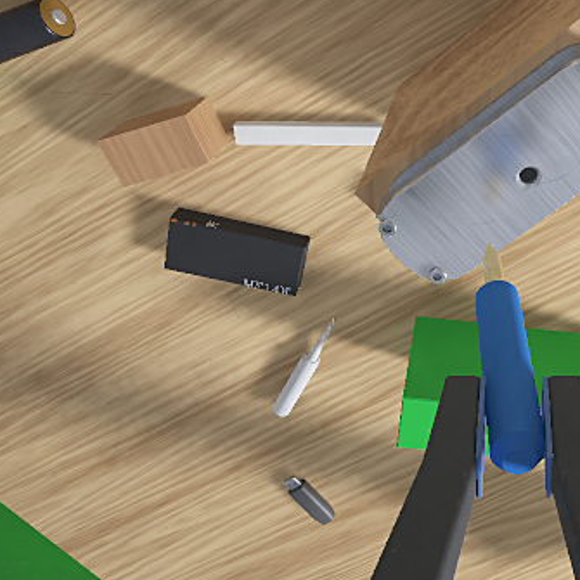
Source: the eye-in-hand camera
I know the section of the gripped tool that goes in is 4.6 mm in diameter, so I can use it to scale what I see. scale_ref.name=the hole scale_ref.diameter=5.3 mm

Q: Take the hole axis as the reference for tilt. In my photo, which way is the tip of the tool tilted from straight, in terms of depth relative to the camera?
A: Toward the camera
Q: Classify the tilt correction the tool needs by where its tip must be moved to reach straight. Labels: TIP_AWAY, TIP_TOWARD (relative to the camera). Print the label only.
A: TIP_AWAY
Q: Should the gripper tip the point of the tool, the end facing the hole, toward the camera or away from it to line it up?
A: Away from it
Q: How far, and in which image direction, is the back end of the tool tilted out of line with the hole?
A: 4.8° to the right
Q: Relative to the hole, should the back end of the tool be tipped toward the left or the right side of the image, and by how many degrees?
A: Toward the left side, 4.8 degrees
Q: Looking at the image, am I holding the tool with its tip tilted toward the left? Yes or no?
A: Yes
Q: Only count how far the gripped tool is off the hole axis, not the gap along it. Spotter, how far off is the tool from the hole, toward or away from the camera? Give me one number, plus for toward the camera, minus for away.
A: -14.0 mm
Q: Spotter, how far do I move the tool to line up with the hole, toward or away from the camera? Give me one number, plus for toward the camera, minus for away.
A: +14.0 mm
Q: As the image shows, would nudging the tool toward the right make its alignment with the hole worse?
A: No
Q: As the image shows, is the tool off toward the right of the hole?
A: No
